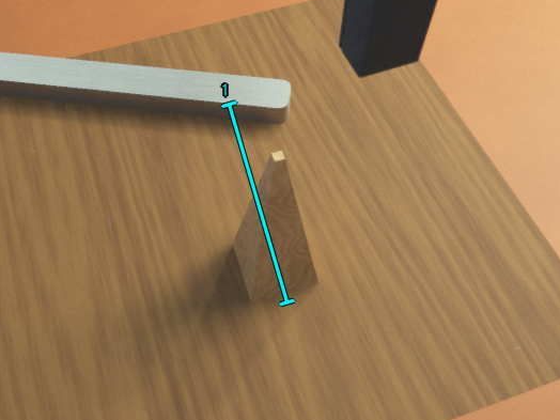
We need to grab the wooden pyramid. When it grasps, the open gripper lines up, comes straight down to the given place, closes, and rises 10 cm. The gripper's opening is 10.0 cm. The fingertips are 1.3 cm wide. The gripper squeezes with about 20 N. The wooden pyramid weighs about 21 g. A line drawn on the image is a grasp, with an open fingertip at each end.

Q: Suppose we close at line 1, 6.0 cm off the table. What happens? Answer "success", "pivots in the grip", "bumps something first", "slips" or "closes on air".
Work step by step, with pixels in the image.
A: Open fingertips: [229, 104] and [287, 302]
Way in: clear.
The fingers overlap it by 2.0 cm from their tips.
Width at the pads: 1.1 cm
Once gripped, the pads press on it about 10° from head-on.
Weight: about 21 g
Center of mass: [275, 238], 0.4 cm horizontally from the middle of where it's gripped
The pads can hold that.
Answer: success
